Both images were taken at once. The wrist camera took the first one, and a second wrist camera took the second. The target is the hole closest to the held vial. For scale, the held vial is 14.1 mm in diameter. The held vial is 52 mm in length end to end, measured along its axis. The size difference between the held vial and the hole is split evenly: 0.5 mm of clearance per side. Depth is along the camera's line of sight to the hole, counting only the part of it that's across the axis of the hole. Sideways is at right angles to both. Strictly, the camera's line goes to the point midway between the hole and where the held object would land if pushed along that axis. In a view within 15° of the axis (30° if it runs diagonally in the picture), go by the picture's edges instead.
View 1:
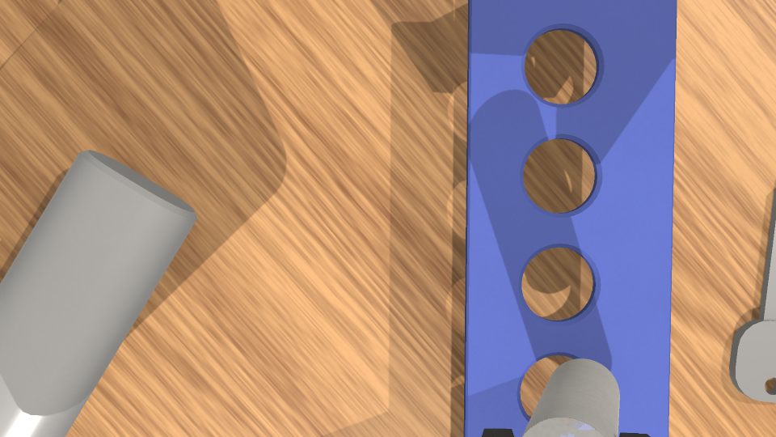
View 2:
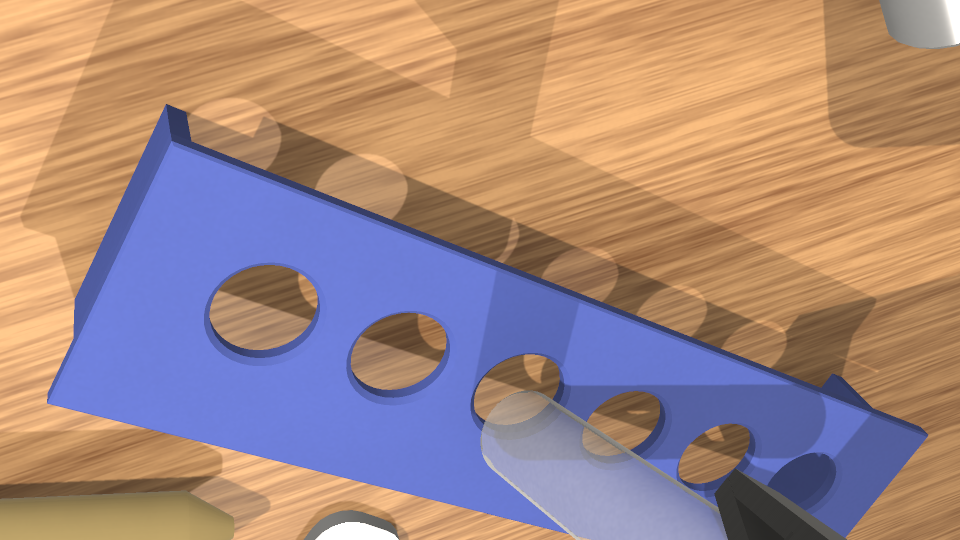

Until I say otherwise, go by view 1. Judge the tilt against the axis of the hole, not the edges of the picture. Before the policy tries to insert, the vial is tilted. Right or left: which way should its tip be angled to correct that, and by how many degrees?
Left, 17.8 degrees
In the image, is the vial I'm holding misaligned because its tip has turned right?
Yes
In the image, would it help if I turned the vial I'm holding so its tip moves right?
No
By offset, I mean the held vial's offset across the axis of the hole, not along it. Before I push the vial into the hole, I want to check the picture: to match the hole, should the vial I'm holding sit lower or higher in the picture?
lower
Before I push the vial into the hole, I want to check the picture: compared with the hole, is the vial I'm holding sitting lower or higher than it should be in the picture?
higher
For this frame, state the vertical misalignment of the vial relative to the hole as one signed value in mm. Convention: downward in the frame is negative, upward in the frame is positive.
+0.7 mm
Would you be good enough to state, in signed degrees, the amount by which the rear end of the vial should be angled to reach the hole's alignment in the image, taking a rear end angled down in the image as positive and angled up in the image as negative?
+1.7°
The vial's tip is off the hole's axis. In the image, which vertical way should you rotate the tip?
Up
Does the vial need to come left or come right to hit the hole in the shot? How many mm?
Left, 4.2 mm
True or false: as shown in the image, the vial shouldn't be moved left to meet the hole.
False
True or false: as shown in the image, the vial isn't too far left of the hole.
True
